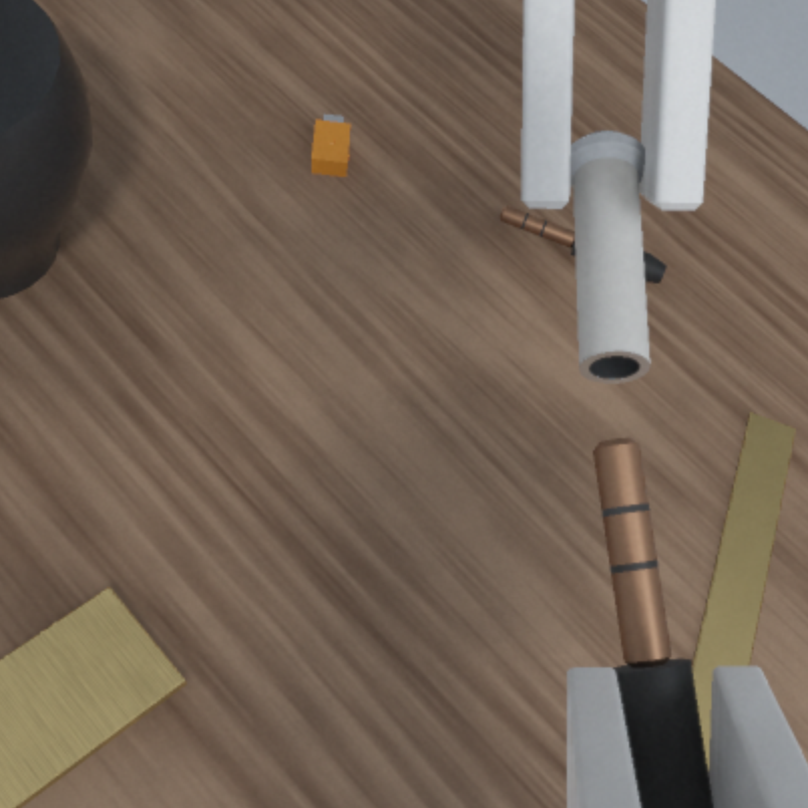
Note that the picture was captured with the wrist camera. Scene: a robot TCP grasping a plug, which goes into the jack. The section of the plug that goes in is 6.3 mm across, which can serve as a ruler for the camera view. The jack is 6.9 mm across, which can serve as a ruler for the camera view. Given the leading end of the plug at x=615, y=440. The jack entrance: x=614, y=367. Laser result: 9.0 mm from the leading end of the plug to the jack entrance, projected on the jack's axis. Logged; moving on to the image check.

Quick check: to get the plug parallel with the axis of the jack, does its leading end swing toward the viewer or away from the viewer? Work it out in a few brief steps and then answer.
If it were straight, the plug would be seen about 67° from end-on
It's seen about 84° from end-on
Its rear end leans 84 - 67 = 17° away from the viewer, so its leading end points toward the viewer
=> Away

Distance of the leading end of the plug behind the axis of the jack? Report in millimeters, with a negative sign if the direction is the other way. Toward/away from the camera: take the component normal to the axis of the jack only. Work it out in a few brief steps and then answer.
Leading end at x=615, y=440, jack at x=614, y=367
Gap along the axis ≈ 9.0 mm
Pushed straight in, it lands at x=612, y=380
Its miss has a component of 13.2 px away from the viewer
Scale that way ≈ 3.34 px/mm
Offset = 13.2 / 3.34 = 4.0 mm
=> 4.0

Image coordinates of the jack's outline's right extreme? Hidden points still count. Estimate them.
x=640, y=366

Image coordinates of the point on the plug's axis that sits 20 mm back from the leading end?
x=637, y=589

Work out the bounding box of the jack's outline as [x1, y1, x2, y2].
[589, 355, 640, 379]

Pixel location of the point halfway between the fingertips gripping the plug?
x=661, y=741

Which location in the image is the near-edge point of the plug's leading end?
x=615, y=438

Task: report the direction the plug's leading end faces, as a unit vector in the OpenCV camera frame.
[-0.14, -0.98, 0.12]

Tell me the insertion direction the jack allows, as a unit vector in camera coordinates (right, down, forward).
[-0.01, -0.92, 0.39]
